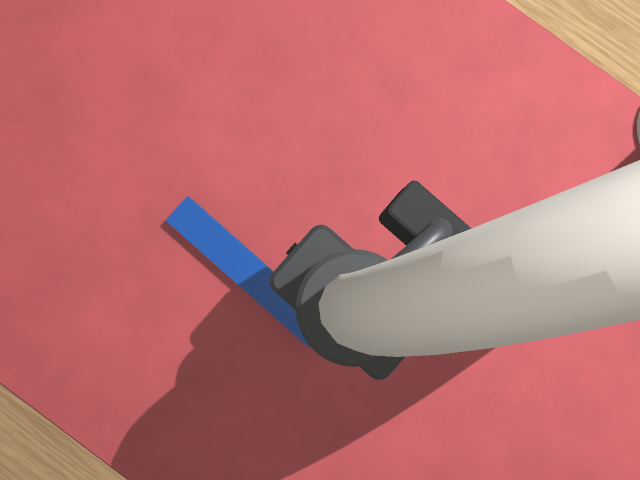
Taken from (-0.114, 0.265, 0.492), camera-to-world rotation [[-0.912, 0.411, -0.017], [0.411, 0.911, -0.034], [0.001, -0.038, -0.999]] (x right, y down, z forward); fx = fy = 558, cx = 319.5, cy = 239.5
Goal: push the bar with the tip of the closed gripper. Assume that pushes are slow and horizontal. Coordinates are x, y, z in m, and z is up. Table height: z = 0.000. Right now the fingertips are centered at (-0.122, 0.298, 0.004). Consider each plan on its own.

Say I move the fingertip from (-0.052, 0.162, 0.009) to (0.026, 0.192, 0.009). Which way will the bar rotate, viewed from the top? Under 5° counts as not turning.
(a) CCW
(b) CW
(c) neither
a

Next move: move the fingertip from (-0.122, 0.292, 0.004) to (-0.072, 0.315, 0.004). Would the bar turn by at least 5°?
Yes.

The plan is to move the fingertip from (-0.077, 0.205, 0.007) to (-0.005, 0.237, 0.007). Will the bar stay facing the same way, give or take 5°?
No

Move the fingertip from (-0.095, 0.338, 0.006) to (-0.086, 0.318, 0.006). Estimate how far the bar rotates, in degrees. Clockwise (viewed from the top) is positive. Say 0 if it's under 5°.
0

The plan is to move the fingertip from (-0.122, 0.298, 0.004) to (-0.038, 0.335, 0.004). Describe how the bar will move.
It slides, and turns clockwise by about 40° (seen from above).

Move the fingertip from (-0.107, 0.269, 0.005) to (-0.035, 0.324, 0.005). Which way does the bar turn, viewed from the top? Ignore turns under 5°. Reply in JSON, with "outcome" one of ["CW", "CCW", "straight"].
{"outcome": "CW"}

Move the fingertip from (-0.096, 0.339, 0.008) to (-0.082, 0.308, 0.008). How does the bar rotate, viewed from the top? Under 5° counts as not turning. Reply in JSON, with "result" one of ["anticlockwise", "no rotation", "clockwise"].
{"result": "no rotation"}

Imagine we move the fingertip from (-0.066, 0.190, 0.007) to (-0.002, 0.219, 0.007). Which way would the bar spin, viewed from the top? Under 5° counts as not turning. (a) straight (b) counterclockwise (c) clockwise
b

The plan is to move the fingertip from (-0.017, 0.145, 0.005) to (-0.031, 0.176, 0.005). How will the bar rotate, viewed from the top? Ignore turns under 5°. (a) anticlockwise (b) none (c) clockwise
b

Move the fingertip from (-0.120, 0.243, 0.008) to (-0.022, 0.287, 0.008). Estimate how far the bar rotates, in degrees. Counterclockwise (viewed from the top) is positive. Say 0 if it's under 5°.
-44

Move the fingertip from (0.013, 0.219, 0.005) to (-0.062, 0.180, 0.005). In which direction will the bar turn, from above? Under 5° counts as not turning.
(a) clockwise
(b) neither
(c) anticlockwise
a
